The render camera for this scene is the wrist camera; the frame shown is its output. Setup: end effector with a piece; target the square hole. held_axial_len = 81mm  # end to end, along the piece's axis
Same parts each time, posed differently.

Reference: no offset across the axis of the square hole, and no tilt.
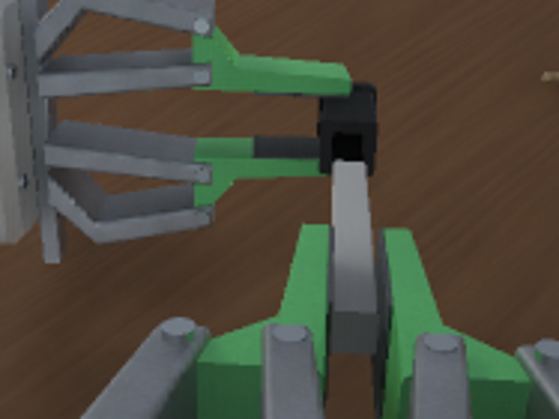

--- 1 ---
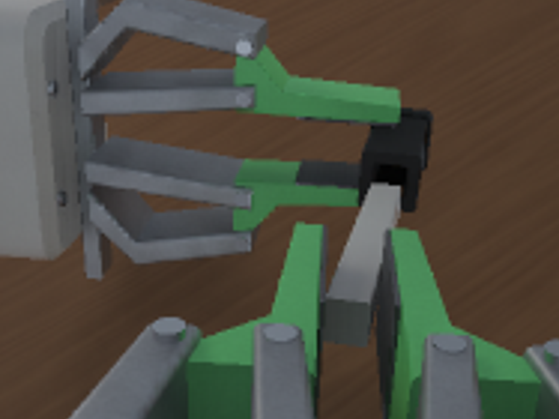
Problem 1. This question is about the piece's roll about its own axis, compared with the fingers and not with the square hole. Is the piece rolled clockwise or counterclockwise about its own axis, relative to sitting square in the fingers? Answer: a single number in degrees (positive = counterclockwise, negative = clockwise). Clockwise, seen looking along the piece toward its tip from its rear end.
-0.8
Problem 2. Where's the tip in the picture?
(385, 199)
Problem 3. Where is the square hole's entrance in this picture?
(389, 182)

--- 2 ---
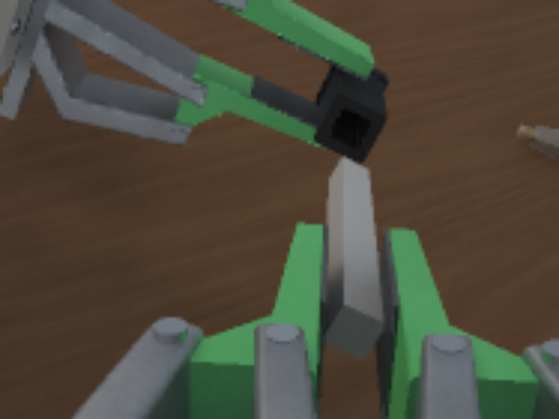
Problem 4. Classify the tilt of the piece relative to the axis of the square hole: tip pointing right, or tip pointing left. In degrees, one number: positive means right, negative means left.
-1.3
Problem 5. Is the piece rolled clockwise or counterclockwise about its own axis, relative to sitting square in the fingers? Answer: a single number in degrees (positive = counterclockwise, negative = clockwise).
-25.0
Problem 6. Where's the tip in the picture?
(348, 176)
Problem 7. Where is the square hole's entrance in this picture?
(350, 129)

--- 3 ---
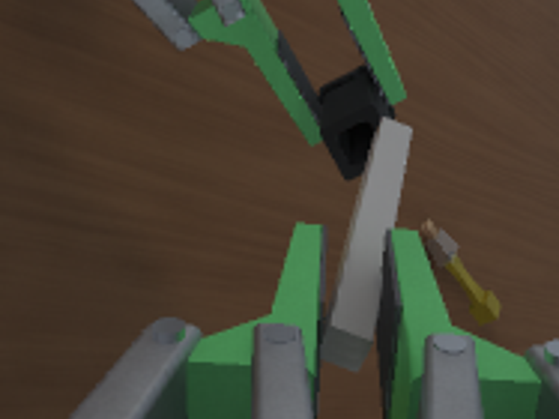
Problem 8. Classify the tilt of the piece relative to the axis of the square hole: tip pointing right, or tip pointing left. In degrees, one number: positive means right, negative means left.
+10.6
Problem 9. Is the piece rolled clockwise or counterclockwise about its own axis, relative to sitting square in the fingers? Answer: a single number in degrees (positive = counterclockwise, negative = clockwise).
-15.9
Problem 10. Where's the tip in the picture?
(392, 135)
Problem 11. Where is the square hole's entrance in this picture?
(359, 143)

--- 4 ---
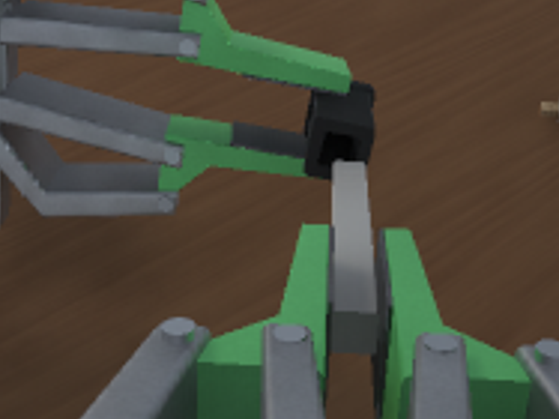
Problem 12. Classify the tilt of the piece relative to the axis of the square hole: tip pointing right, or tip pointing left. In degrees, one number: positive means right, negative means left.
0.0
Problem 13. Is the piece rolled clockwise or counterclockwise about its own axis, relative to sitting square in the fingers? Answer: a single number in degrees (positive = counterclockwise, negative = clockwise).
0.0
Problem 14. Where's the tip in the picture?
(348, 176)
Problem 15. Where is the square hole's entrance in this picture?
(339, 152)

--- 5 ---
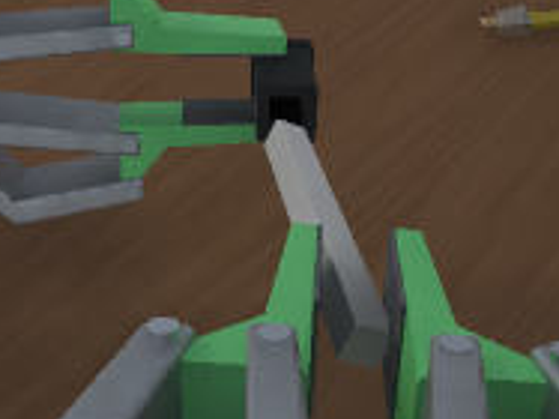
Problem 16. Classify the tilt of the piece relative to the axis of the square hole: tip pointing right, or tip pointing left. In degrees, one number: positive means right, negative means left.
-7.6
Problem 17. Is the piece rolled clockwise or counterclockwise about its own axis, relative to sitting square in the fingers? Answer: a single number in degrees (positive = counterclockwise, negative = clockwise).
-24.1
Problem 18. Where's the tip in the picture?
(284, 137)
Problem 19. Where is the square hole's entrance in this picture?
(286, 114)

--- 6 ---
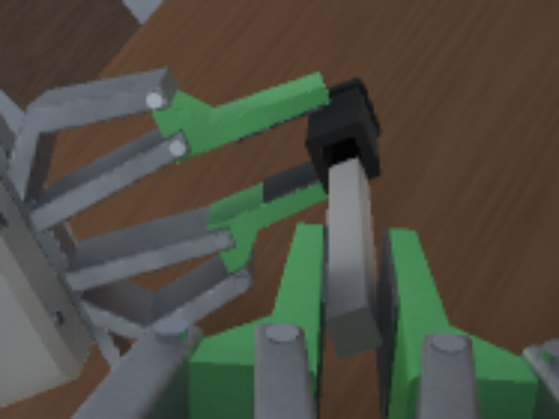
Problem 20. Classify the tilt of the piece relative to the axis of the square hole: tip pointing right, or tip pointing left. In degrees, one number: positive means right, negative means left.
-0.2
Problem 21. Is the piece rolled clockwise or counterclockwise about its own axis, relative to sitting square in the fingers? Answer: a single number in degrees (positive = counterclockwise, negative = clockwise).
+25.0
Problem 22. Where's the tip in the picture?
(348, 176)
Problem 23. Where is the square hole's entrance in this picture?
(343, 158)
